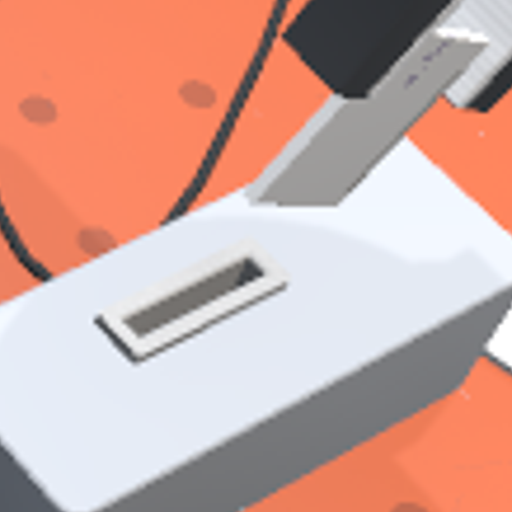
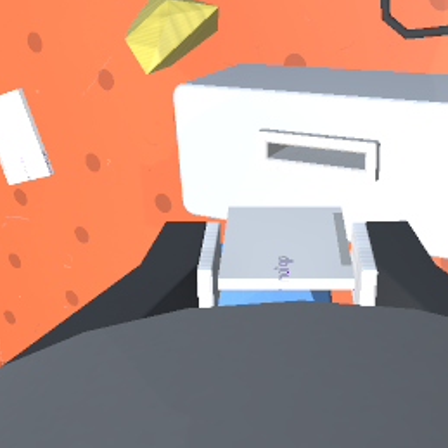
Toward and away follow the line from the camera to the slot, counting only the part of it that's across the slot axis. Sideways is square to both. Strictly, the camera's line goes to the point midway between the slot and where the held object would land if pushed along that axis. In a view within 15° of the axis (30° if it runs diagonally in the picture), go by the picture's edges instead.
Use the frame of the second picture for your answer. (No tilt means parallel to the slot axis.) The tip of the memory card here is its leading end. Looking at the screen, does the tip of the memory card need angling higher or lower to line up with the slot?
Lower
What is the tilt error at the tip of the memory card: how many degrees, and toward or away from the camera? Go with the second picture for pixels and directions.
21° away from the camera
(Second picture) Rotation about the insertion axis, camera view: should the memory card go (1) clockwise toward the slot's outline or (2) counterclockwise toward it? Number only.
2
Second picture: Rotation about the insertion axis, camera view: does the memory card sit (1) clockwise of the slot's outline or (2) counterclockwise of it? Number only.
1
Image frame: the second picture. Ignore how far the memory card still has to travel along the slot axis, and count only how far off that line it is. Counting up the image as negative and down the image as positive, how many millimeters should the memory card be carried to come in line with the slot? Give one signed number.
-6.6 mm
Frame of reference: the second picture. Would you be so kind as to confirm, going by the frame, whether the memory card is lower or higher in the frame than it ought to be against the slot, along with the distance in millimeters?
Lower, 6.6 mm
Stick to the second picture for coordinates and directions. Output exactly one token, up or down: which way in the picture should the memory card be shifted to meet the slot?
up
